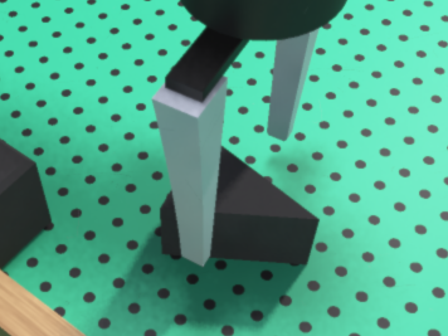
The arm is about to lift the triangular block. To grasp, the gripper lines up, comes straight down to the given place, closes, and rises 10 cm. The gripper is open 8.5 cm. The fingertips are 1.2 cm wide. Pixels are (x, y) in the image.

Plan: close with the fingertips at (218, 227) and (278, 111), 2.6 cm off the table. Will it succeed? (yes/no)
no
